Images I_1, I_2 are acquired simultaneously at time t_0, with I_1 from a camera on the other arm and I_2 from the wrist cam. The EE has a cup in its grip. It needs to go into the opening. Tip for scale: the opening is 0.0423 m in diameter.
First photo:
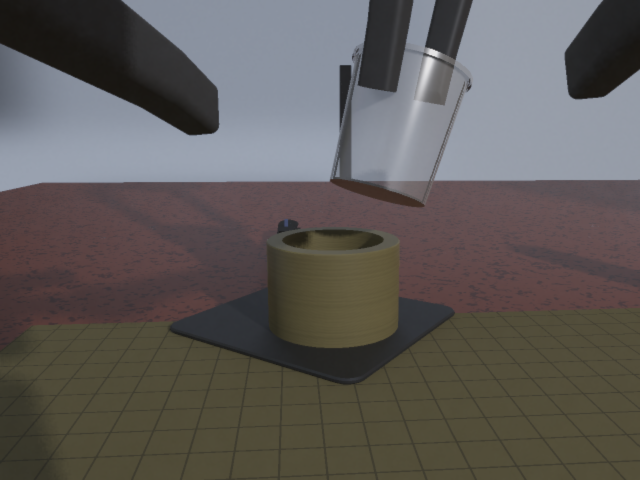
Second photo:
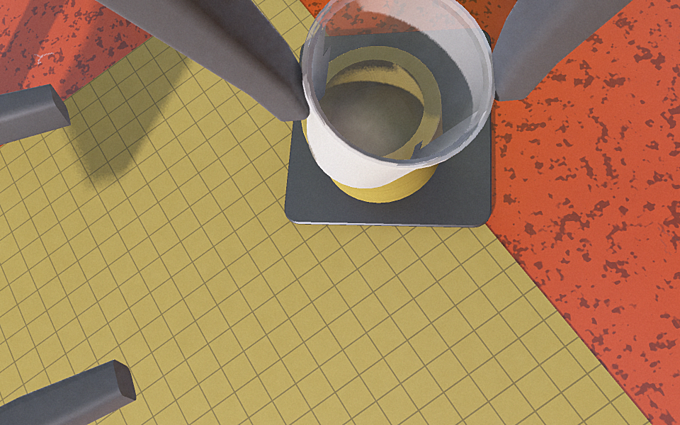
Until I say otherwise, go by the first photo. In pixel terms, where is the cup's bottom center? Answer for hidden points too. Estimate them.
x=376, y=193
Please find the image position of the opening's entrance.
x=332, y=239
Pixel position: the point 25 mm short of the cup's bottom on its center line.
x=393, y=132
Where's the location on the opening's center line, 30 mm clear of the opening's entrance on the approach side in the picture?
x=332, y=166
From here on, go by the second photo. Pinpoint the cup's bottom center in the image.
x=363, y=133
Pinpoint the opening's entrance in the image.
x=369, y=108
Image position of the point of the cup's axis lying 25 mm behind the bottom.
x=378, y=108
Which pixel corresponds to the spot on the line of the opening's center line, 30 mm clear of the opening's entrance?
x=355, y=66
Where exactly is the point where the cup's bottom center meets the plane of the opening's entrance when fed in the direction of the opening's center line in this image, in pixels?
x=371, y=155
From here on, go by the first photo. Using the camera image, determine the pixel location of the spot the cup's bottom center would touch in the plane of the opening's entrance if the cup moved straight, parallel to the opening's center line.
x=376, y=243
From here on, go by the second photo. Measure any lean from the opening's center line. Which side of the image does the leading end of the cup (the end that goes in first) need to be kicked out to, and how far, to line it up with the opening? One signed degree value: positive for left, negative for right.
-16.3°
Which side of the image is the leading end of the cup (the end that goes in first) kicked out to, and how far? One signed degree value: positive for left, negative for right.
16.3°
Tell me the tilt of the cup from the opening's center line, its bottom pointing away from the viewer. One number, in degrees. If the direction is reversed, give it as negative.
13.3
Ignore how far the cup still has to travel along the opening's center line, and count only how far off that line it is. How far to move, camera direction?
19.0 mm away from the camera.
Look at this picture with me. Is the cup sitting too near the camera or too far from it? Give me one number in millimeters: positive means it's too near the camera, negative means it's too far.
+19.0 mm
